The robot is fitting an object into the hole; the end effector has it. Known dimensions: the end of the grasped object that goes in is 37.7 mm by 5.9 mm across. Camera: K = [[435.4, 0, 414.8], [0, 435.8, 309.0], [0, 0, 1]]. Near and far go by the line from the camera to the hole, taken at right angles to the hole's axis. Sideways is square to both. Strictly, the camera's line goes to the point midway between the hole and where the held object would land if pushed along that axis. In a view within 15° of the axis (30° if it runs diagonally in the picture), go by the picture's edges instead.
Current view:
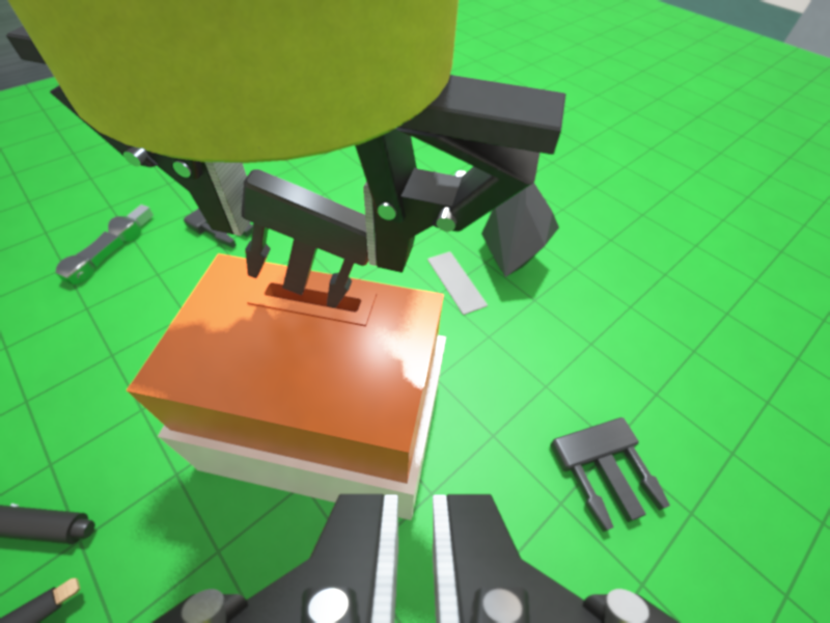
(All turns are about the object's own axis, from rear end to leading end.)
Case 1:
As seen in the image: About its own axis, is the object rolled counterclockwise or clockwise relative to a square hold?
Counterclockwise
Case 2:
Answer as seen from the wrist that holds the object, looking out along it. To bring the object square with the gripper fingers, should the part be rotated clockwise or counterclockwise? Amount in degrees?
5.4° clockwise
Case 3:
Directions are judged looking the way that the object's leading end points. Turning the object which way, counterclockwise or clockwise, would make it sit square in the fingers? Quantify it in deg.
5.4° clockwise
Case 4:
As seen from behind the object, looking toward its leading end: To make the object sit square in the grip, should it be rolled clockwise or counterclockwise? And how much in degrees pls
5.4° clockwise
